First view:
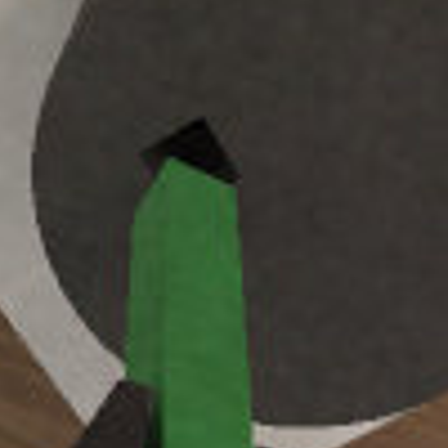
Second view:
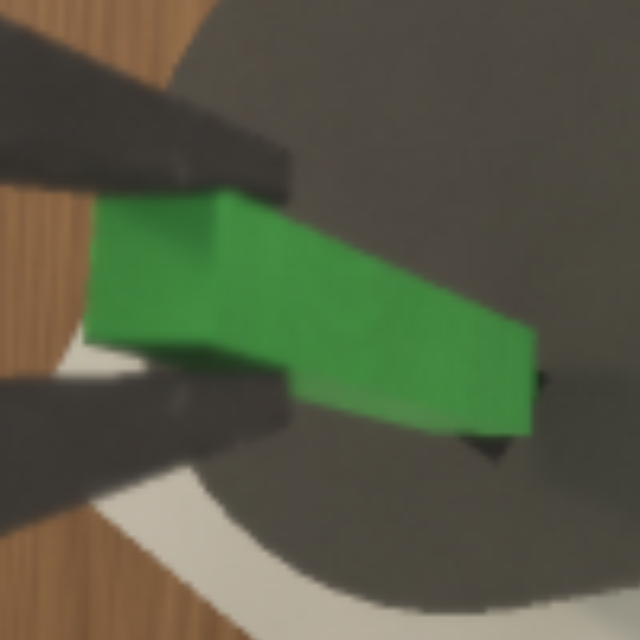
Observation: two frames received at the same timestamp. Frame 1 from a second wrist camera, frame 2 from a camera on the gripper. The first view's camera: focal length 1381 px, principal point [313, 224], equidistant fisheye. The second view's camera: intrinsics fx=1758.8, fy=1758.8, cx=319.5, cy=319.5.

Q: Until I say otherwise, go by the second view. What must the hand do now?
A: Tilt the held peg's tail end 5° toward the bottom of the picture and 4° away from the viewer, pivoting on its tip. Twist it 31° clockwise, as seen from its tail end. Move the held peg 1.1 mm toward the bottom of the picture and 2.6 mm away from the viewer. Then push it straight in.
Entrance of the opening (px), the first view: [189, 165]
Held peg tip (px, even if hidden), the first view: [184, 200]
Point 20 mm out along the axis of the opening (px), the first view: [184, 225]
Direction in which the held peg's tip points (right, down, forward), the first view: [-0.08, -0.49, 0.87]
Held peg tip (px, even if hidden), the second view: [485, 382]
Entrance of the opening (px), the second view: [482, 393]
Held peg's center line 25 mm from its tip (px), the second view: [383, 347]
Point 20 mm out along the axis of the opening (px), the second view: [389, 385]
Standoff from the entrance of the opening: 5.4 mm
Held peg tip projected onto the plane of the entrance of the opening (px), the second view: [508, 385]
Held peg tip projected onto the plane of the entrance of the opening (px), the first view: [185, 184]
